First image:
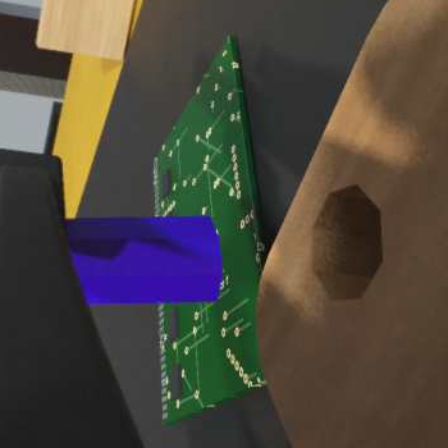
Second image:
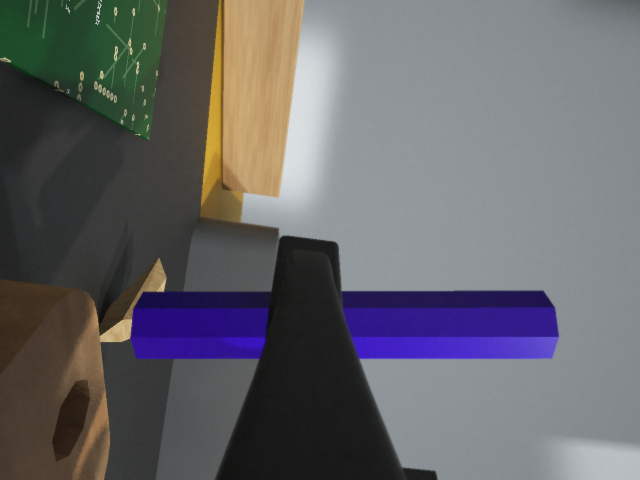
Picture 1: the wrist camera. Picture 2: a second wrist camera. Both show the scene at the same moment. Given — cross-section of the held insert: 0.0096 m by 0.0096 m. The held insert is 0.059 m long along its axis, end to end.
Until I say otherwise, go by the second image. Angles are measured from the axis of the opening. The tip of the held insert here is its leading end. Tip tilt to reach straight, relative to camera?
8.1° toward the camera.
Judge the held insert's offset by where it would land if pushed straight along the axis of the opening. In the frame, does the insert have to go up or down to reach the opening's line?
It has to go down in the frame.
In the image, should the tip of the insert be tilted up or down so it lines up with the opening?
up
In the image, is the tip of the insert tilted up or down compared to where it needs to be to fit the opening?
down
